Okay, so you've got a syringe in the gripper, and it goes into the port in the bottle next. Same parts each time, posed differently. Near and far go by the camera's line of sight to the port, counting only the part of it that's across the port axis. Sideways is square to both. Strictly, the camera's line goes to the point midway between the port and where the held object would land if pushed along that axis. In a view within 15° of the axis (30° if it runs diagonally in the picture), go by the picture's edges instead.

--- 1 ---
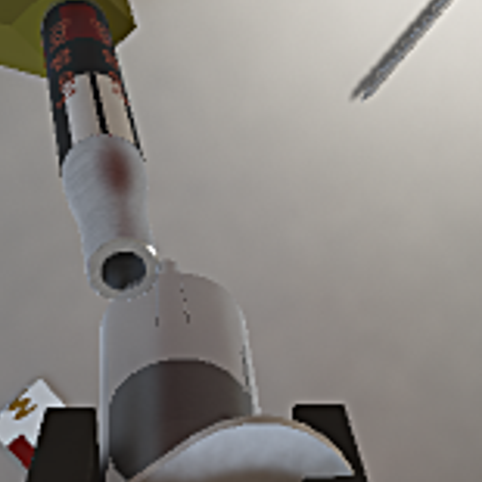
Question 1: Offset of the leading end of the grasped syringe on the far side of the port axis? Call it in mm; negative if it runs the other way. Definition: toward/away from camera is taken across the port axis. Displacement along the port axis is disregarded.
-10

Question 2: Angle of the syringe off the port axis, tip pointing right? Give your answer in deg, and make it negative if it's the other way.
5

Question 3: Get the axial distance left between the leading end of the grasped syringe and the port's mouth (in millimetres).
18

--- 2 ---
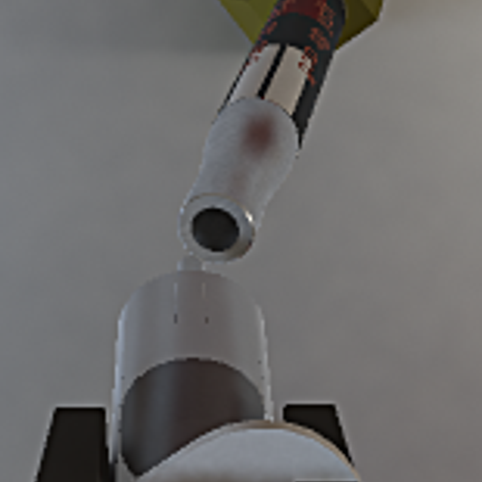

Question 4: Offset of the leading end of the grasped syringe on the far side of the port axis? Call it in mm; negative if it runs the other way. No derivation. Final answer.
3

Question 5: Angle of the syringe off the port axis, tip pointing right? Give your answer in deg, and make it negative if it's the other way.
-14

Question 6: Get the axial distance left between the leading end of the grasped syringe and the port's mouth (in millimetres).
8

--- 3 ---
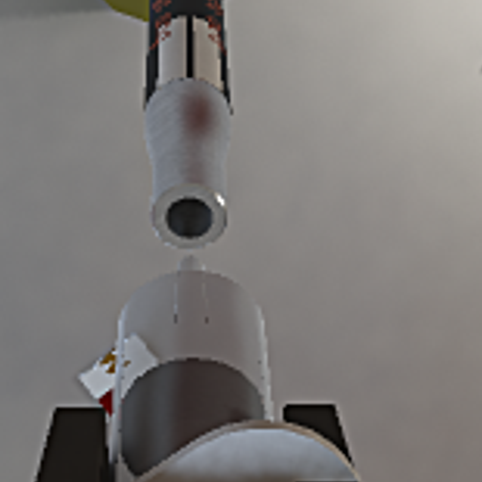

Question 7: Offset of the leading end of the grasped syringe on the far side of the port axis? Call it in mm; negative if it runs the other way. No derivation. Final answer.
0

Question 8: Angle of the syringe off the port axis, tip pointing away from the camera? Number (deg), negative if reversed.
0

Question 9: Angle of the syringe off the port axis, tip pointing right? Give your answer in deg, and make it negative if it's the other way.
0

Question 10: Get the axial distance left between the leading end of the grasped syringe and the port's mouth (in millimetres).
15

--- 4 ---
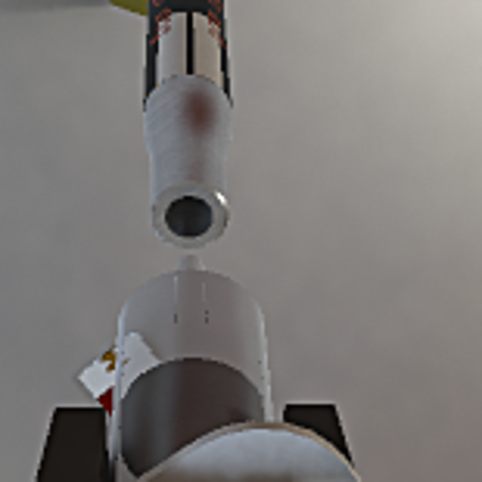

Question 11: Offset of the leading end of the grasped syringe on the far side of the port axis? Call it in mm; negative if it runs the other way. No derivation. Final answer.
2

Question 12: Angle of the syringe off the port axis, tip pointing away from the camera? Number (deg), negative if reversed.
0

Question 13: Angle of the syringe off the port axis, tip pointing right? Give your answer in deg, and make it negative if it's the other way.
0

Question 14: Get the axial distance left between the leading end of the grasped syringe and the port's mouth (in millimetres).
12

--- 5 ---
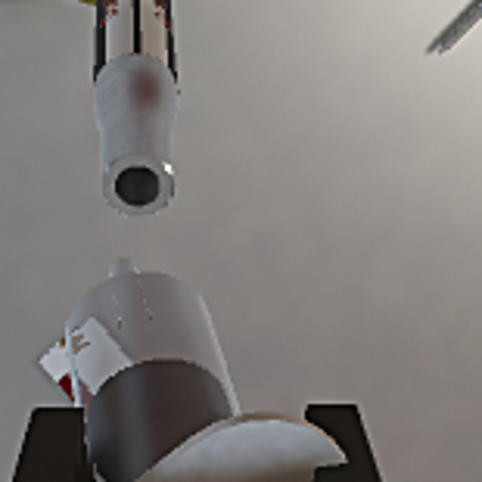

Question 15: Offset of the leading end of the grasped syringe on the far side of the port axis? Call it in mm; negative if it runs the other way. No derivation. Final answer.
1

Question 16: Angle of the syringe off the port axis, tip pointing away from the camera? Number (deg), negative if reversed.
0

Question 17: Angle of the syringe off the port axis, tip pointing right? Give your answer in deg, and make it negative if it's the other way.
-7

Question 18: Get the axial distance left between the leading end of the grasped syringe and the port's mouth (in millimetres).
25

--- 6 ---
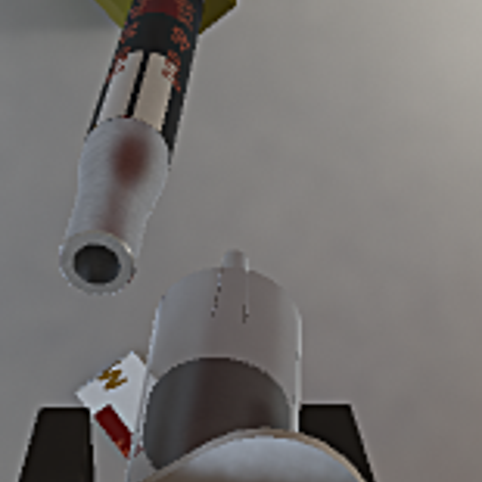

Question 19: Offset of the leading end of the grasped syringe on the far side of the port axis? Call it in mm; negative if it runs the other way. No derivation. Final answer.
-11

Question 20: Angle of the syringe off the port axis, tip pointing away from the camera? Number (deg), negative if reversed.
-1

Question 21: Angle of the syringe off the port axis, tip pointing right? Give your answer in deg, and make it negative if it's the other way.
0

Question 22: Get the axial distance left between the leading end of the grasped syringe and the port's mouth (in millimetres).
7

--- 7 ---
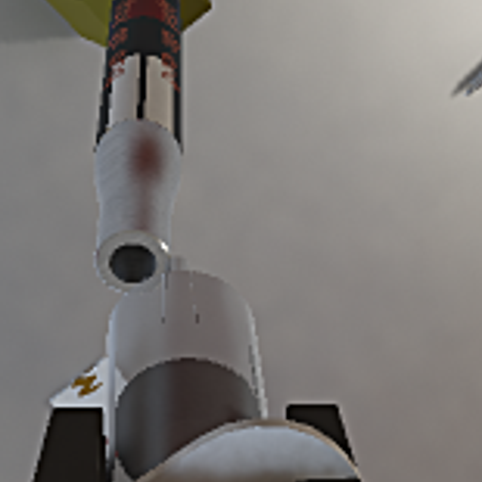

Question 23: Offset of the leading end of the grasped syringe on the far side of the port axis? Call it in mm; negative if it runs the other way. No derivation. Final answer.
-7

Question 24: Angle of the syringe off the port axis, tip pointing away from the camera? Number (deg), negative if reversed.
0

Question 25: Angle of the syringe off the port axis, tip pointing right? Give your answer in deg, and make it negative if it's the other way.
-2

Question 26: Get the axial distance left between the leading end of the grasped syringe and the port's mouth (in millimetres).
11

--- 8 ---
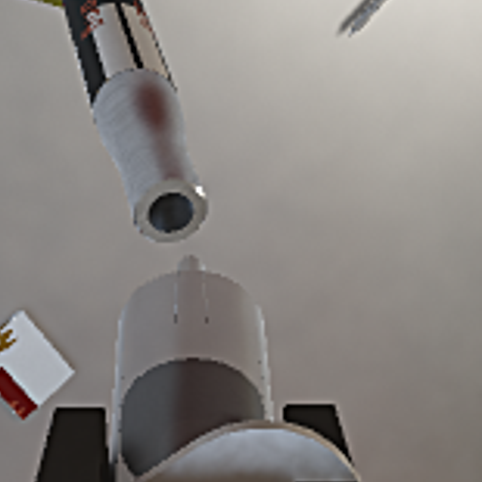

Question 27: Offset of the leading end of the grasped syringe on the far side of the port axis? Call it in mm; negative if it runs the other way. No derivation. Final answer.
-2

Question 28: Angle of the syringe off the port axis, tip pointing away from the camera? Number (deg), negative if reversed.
6

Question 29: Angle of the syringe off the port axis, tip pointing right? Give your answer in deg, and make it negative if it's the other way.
9

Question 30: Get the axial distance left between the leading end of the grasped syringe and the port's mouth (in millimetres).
19
